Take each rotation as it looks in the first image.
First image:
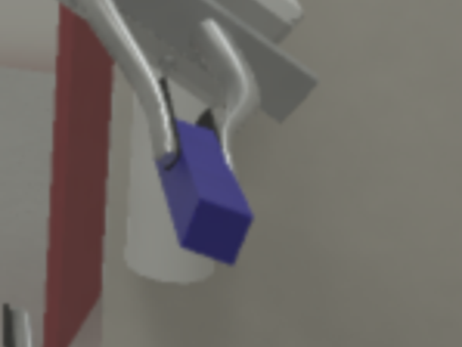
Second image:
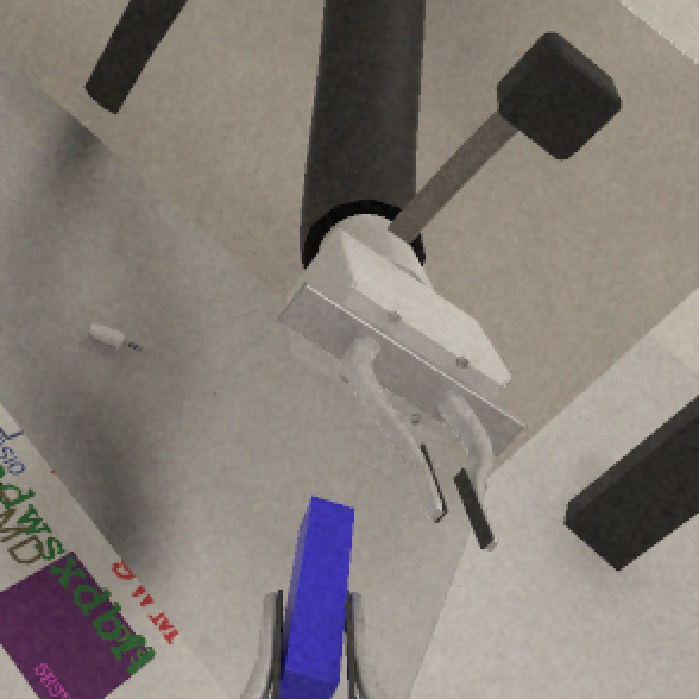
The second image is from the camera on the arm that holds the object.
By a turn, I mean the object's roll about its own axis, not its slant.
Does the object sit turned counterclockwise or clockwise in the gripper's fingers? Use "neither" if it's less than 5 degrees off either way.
counterclockwise

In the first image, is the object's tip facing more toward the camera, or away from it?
toward

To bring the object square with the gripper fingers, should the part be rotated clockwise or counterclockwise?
clockwise
